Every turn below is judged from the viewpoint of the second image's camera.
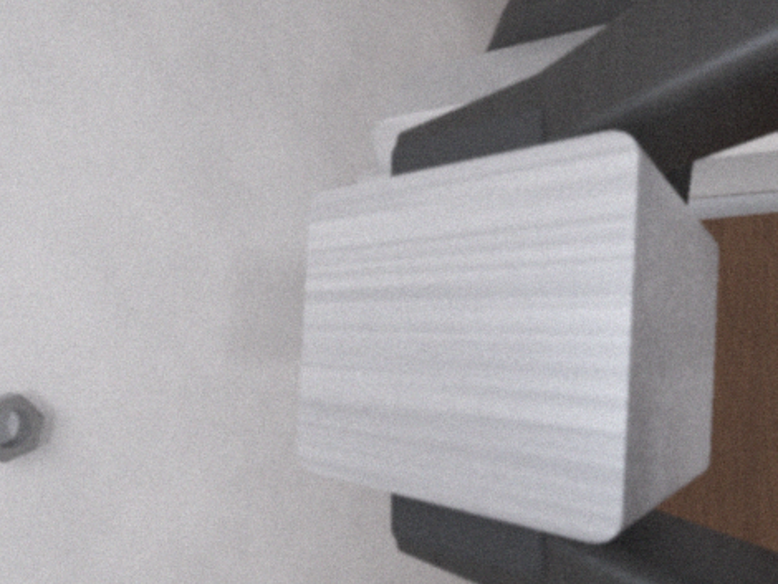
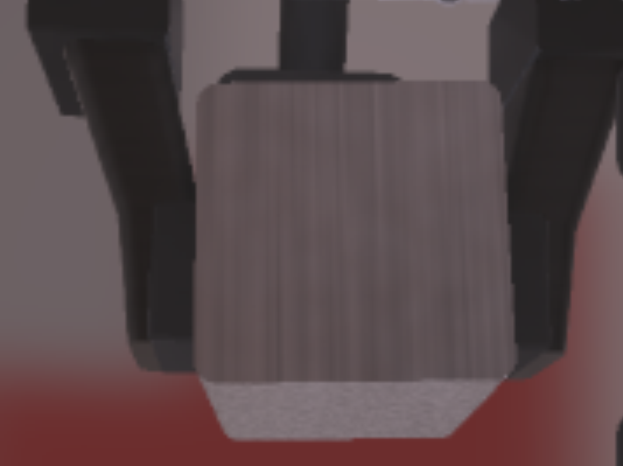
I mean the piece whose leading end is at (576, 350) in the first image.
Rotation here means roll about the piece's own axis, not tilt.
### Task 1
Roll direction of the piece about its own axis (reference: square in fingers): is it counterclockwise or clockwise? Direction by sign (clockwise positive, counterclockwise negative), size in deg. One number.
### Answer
-2
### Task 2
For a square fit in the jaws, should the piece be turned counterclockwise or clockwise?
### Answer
clockwise
